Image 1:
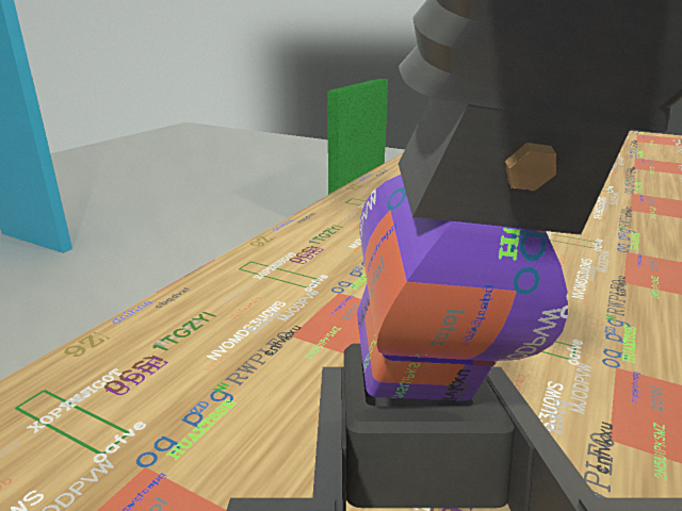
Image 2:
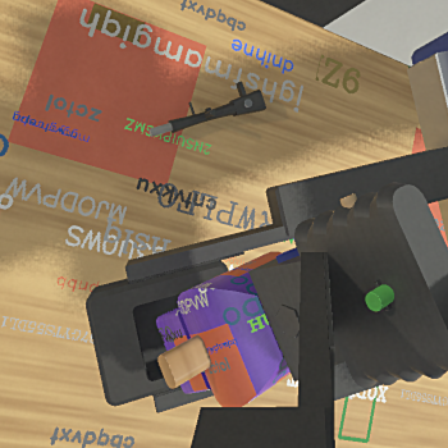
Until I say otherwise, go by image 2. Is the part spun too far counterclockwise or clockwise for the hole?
Counterclockwise

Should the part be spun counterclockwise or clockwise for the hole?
Clockwise

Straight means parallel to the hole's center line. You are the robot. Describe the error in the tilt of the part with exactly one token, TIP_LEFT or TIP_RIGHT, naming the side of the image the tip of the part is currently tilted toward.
TIP_LEFT

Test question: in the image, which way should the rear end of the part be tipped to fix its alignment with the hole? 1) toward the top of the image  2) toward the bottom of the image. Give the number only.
2

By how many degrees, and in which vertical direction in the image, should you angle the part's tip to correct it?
17° up

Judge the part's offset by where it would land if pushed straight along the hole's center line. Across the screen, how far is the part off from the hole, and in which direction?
5.0 mm to the right

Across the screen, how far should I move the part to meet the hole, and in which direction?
5.0 mm to the left

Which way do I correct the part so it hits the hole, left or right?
left

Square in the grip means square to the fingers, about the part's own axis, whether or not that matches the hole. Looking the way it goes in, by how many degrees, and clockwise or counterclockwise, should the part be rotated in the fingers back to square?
It should be rotated 31° clockwise back to square.
